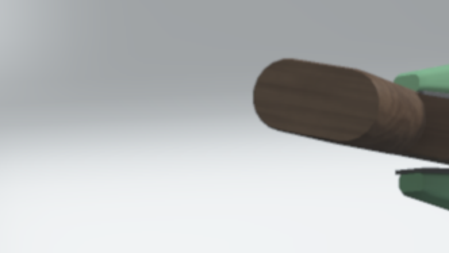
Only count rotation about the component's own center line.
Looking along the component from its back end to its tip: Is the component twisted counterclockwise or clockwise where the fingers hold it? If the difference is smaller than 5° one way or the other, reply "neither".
Counterclockwise
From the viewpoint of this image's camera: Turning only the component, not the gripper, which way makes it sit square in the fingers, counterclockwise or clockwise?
Counterclockwise
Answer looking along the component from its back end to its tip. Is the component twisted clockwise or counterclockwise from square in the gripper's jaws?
Counterclockwise
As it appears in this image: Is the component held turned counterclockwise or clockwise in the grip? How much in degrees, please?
14.9° clockwise
